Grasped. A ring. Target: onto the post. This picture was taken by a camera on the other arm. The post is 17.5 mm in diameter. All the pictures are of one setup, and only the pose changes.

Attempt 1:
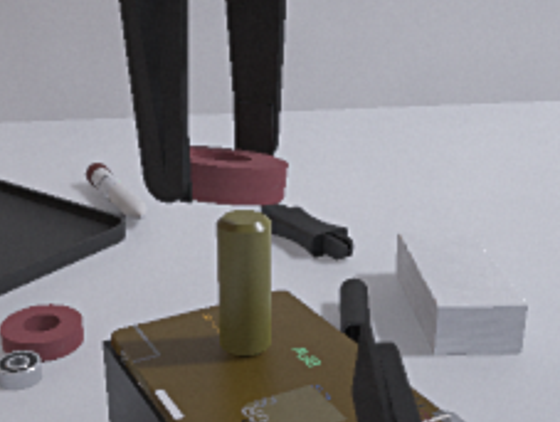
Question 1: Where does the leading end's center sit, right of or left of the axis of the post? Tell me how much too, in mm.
8 mm left
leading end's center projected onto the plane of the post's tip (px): [218, 234]
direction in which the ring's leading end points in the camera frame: [-0.10, 0.97, 0.23]

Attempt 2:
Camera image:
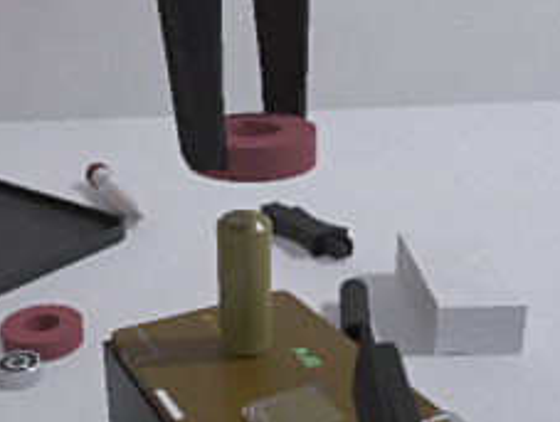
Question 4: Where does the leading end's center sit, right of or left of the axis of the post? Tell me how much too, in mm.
3 mm right
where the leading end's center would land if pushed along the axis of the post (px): [252, 219]
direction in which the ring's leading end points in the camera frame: [0.02, 0.93, 0.38]

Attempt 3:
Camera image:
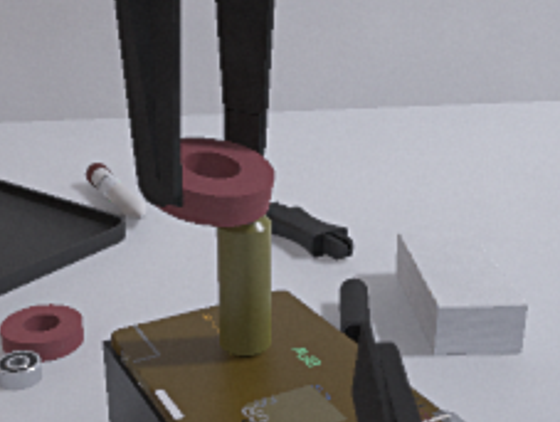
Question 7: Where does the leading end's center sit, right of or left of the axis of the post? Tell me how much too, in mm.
11 mm left
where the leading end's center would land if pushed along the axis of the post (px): [208, 217]
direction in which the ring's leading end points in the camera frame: [-0.14, 0.85, 0.50]

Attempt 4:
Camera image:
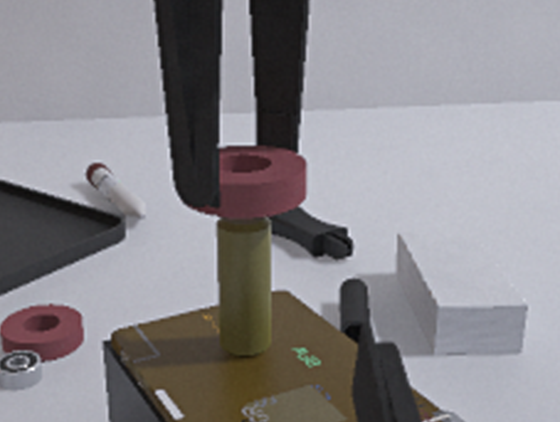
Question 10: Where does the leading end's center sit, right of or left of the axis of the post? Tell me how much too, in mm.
0 mm
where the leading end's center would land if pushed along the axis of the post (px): [243, 216]
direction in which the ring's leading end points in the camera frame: [0.02, 0.93, 0.38]

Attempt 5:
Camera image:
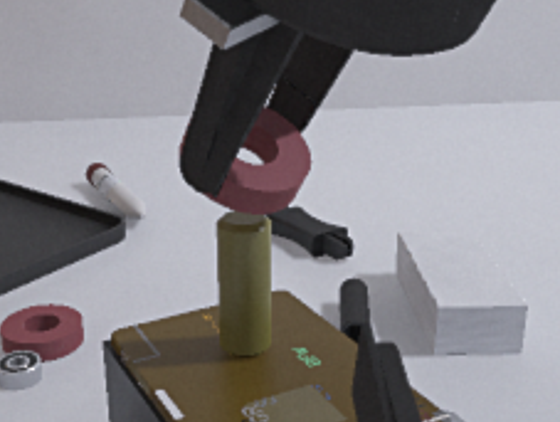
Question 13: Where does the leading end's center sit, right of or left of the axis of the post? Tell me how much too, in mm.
1 mm left
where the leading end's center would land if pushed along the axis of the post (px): [240, 215]
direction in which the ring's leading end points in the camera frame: [-0.30, 0.64, 0.71]

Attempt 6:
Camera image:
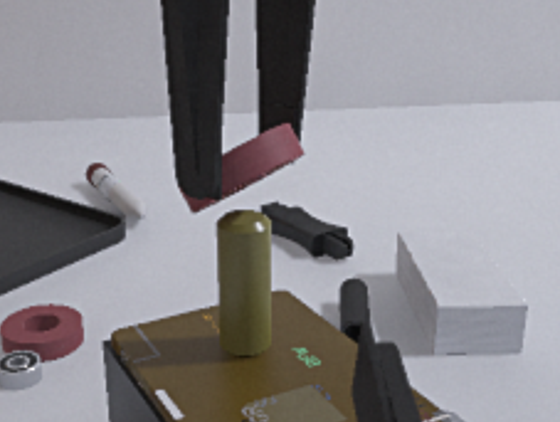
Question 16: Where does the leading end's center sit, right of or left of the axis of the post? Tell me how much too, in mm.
2 mm right
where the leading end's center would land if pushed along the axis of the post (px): [249, 218]
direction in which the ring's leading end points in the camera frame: [0.47, 0.88, -0.01]

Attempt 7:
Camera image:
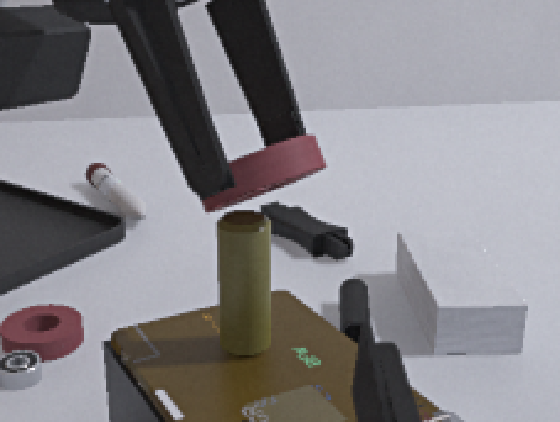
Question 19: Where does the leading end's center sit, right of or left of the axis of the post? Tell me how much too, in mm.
7 mm right
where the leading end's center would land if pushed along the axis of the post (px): [266, 222]
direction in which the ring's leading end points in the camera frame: [0.35, 0.94, -0.03]

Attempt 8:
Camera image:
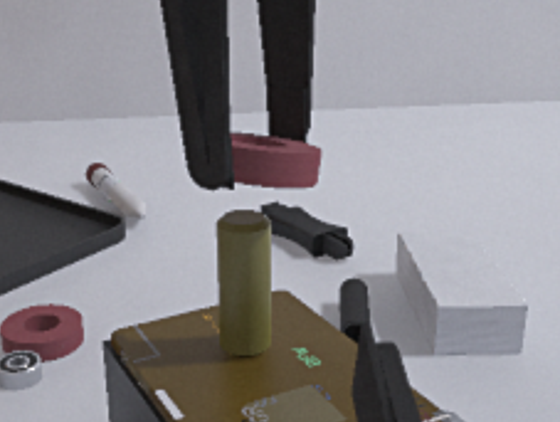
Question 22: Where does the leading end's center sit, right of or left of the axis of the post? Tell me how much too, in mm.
3 mm right
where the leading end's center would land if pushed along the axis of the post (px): [254, 216]
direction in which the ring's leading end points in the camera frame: [-0.12, 0.97, 0.23]
